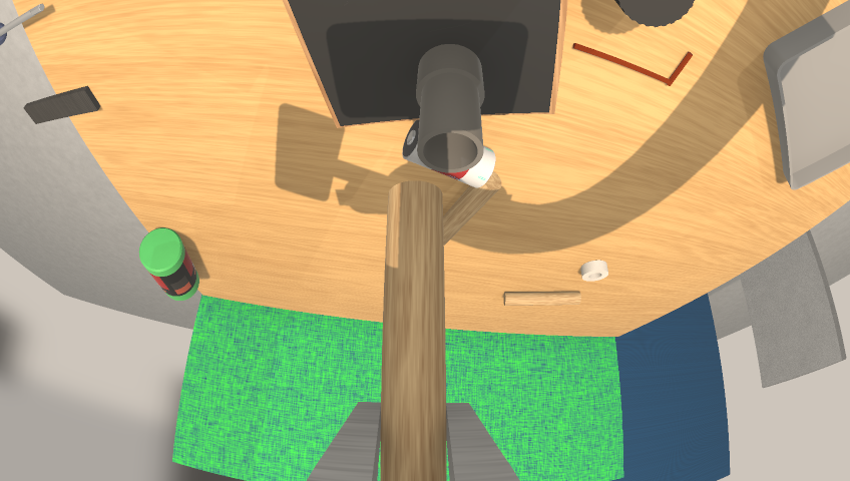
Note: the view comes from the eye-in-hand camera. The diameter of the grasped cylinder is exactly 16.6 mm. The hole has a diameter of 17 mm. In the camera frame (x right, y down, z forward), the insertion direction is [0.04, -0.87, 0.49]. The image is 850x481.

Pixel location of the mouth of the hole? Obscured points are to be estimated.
[450, 152]

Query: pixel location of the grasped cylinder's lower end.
[415, 195]

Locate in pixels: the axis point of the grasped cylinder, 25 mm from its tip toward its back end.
[414, 272]

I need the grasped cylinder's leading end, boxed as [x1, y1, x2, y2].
[388, 180, 442, 208]

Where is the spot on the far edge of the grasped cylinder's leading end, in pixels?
[415, 208]

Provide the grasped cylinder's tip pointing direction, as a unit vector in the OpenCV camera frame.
[0.00, -0.91, 0.42]

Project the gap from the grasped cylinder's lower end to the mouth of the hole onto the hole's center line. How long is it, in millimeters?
12.1 mm

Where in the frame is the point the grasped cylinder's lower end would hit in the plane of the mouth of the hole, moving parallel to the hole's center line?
[417, 165]

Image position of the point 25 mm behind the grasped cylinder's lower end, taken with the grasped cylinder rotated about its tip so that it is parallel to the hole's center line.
[410, 270]

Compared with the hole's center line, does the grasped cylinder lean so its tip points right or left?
Left

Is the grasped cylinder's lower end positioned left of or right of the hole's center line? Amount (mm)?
10.3 mm left

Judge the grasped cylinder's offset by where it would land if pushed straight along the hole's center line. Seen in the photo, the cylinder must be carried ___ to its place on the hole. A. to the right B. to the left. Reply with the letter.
A

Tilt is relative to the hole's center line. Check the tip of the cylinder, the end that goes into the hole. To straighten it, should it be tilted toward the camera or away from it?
Away from it

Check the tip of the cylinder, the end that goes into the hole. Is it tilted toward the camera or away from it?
Toward the camera

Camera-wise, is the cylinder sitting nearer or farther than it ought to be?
farther

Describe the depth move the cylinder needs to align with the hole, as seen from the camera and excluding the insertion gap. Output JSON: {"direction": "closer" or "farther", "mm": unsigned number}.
{"direction": "closer", "mm": 7.0}
